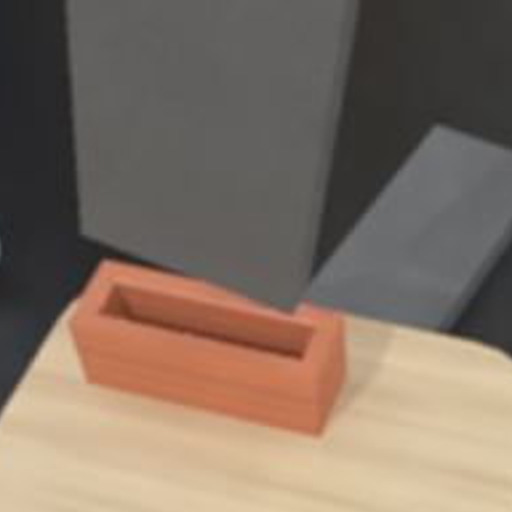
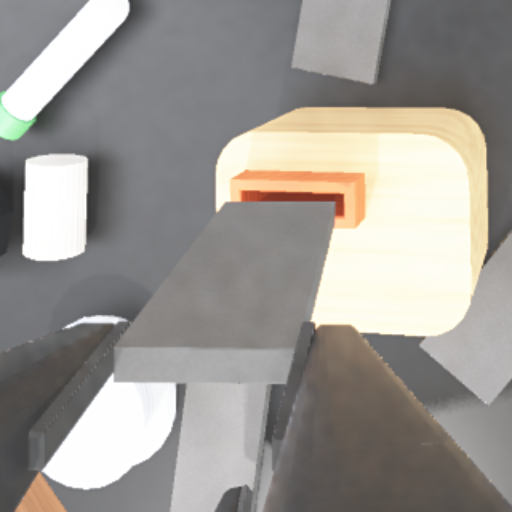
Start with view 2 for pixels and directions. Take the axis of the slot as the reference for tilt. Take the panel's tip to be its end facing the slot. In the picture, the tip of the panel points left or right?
left

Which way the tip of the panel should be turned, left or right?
It should be turned to the right.
